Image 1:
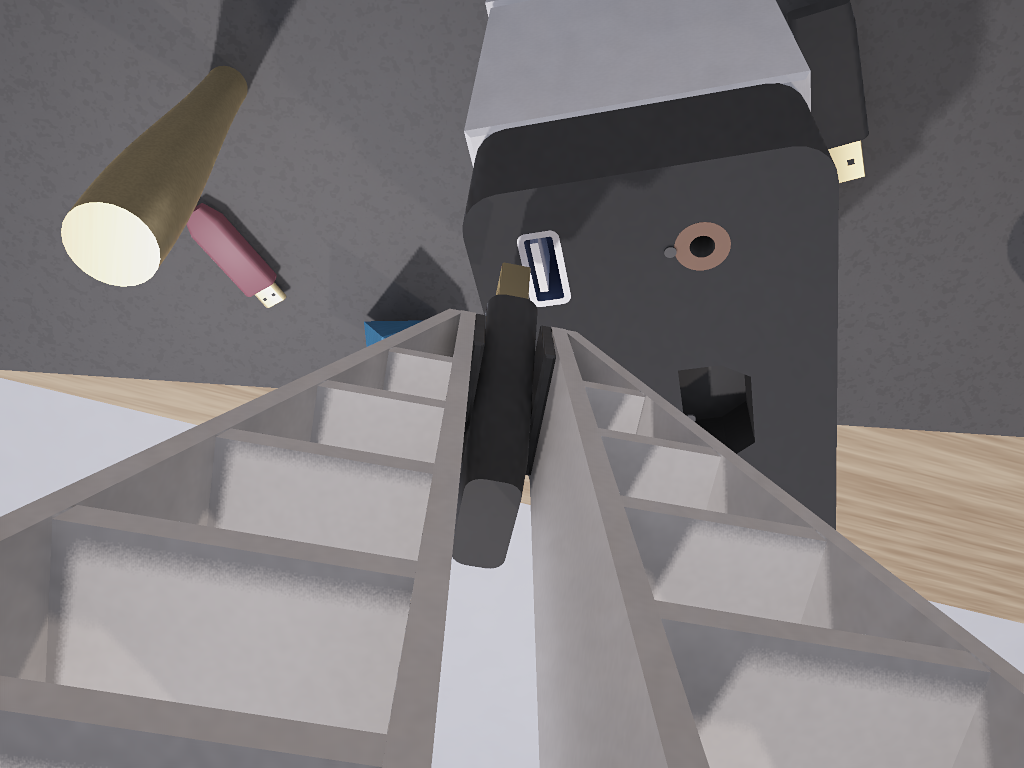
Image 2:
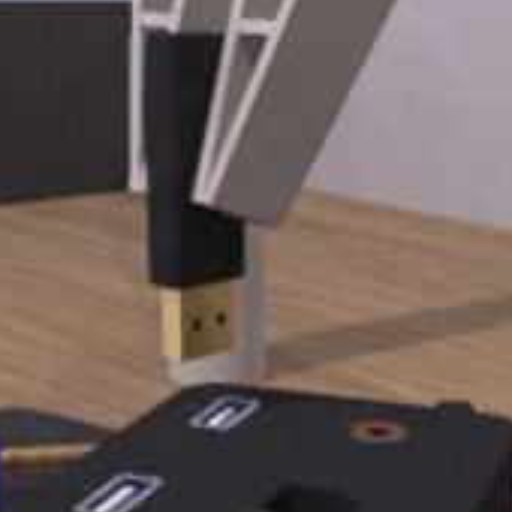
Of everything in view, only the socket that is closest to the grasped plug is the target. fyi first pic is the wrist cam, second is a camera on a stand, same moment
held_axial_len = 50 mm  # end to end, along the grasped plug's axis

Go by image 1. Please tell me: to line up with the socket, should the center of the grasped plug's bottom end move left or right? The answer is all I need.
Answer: Right

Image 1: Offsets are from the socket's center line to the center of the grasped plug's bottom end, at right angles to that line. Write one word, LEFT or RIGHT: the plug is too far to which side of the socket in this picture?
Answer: LEFT

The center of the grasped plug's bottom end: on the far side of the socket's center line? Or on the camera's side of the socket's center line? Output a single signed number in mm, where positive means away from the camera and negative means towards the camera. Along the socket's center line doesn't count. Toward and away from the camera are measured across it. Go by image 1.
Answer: 0

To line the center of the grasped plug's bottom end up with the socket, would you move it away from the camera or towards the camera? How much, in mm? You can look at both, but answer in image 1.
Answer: 0 mm

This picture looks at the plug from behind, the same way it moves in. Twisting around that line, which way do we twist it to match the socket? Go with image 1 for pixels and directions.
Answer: Counterclockwise.

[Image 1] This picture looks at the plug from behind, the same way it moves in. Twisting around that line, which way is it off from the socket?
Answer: Clockwise.

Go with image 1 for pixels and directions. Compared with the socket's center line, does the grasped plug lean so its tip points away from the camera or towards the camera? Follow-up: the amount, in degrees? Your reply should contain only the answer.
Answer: 1 degree away

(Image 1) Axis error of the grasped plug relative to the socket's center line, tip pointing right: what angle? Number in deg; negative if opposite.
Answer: 0
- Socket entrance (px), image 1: [544, 269]
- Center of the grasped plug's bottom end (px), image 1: [510, 295]
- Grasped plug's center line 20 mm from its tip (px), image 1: [501, 372]
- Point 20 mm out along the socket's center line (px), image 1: [540, 341]
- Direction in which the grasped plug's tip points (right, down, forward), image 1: [0.06, -0.62, 0.78]
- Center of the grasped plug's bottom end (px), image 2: [199, 353]
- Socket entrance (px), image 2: [225, 413]
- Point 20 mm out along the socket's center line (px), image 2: [222, 292]
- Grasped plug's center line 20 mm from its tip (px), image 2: [197, 230]
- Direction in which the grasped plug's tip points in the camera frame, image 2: [-0.04, 0.94, 0.33]
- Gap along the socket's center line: 9 mm
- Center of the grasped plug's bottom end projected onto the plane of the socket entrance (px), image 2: [201, 406]
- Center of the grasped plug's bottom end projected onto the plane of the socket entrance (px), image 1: [513, 265]

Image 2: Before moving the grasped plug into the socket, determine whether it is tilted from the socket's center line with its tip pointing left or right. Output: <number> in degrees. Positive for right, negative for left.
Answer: 0

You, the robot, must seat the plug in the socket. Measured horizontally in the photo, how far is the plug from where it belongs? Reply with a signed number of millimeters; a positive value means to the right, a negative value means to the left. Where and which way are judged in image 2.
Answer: -4 mm

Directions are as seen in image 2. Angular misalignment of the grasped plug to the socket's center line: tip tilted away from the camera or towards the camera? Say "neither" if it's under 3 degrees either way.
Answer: neither

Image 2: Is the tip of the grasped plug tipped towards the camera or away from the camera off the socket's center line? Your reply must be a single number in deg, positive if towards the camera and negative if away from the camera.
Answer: +1
